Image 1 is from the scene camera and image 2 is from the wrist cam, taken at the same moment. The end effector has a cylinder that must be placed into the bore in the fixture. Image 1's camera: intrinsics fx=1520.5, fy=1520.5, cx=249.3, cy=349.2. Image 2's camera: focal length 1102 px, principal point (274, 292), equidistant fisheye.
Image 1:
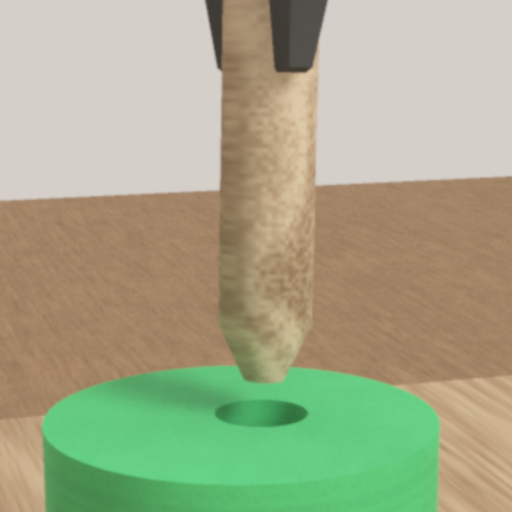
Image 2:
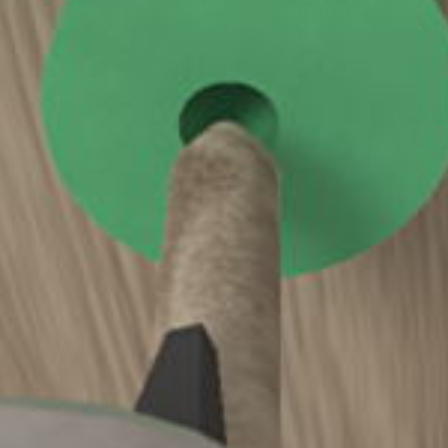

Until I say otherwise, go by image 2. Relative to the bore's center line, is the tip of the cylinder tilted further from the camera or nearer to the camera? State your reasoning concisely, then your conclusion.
If it were straight, the cylinder would be seen about 31° from end-on
It's seen about 36° from end-on
Its back end leans 36 - 31 = 5° further from the camera, so its tip points nearer to the camera
Answer: nearer
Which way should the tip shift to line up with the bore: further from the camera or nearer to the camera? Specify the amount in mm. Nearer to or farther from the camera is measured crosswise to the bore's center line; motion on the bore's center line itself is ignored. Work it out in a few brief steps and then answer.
Image 2: tip at (227, 139), bore at (228, 126)
Image 1: tip at (263, 379), bore at (261, 413)
Let g be the gap along the axis, d the offset away from image 2's camera, and s the offset to the right in image 2
s ≈ -0.2 mm
In image 2 it looks 2.2 mm out along the axis: 0.51 g + 0.86 d = 2.2
In image 1 it looks 5.9 mm out along the axis: 0.96 g + 0.29 d - 0.04 s = 5.9
Solving: g = 6.5 mm, d = -1.3 mm
Answer: 1.3 mm further
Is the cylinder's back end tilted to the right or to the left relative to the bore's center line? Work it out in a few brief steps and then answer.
Tip at (227, 139)
30 mm back along its center line: (220, 267)
If it were straight, that would be at (227, 252)
The difference has a component of 7.4 px to the left
At about 7.22 px/mm, that's 7.4 / 7.22 = 1.0 mm
Its back end leans asin(1.0 / 30) = 2° that way, so its tip points to the right
Answer: left
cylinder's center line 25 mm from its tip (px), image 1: (266, 239)
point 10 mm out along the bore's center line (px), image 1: (261, 359)
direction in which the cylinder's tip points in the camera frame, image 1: [-0.02, 0.99, 0.17]
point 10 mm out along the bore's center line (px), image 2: (229, 158)
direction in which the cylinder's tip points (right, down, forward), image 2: [0.00, -0.70, 0.72]
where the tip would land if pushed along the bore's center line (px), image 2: (227, 118)
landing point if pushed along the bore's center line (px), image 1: (263, 415)
